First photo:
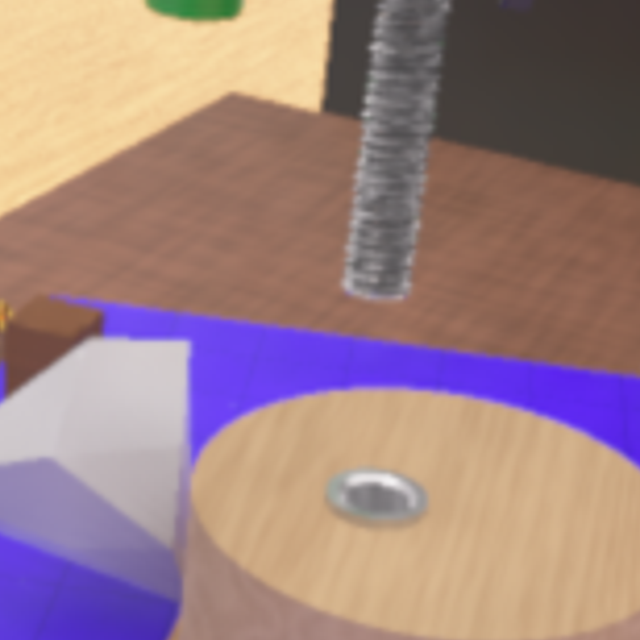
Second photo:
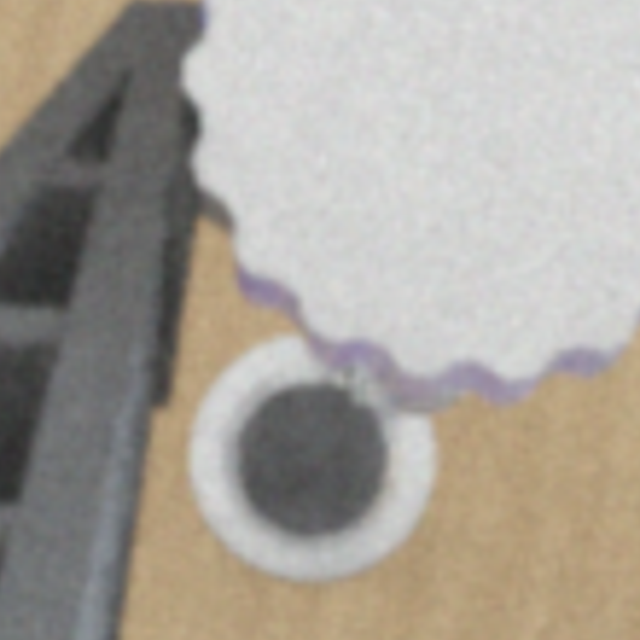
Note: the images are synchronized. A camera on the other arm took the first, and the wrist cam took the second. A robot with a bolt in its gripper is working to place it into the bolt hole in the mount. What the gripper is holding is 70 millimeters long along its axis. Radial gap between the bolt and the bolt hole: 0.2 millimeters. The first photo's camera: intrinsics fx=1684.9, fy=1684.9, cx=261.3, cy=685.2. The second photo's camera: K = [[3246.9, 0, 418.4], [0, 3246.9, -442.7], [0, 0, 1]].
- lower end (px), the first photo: [375, 290]
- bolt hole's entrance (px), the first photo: [377, 493]
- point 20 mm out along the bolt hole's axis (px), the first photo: [391, 396]
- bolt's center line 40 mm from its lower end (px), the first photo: [408, 48]
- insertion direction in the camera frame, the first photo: [-0.09, 0.80, 0.59]
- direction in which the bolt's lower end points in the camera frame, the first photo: [-0.09, 0.85, 0.51]
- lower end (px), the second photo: [407, 334]
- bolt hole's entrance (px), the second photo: [312, 454]
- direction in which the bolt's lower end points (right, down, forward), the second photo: [-0.05, 0.40, 0.92]
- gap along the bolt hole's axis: 39.3 mm
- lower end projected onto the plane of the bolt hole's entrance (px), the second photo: [379, 467]
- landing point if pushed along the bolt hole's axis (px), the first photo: [348, 488]
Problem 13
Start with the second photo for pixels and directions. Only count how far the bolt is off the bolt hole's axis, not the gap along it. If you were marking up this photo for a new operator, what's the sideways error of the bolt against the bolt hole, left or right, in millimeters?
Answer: Right, 5.4 mm
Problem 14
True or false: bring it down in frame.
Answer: False
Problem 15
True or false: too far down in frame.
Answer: True
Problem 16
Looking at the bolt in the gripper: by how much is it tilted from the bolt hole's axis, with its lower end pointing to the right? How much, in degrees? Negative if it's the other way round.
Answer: 0.4
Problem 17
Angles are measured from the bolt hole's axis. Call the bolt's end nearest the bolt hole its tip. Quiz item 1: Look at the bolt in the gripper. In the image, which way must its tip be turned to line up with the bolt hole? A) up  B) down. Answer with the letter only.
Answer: B
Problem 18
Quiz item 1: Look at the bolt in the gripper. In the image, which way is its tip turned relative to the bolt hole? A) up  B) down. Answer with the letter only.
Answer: A
